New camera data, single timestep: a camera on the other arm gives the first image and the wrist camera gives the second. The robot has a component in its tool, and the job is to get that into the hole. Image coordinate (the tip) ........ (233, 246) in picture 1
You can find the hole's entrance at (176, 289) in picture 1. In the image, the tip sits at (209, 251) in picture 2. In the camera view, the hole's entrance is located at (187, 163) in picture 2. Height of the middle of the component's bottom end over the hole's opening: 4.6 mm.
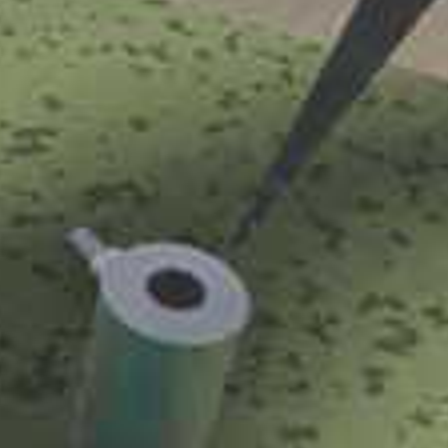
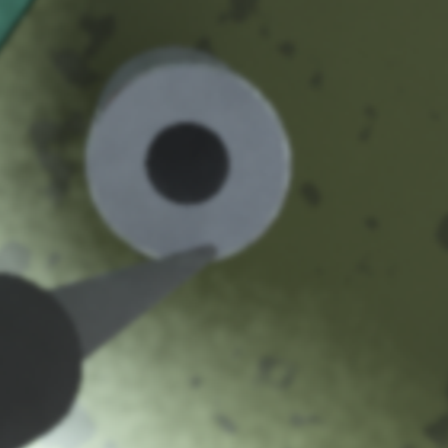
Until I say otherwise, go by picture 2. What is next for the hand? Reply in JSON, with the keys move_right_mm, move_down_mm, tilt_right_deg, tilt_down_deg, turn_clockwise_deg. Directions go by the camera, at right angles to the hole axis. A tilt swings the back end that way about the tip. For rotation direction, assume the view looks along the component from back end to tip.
{"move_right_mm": -1.9, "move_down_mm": -7.8, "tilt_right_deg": 17, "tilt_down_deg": -1, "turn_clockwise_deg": 0}
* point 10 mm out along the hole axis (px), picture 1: (192, 228)
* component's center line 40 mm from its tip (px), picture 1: (380, 20)
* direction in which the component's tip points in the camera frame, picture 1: [-0.23, 0.50, 0.84]
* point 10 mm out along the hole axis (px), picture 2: (190, 172)
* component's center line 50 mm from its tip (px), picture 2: (26, 344)
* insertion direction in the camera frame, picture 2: [0.16, 0.01, 0.99]
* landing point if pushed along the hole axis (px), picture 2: (208, 245)
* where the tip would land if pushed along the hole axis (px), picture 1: (225, 273)
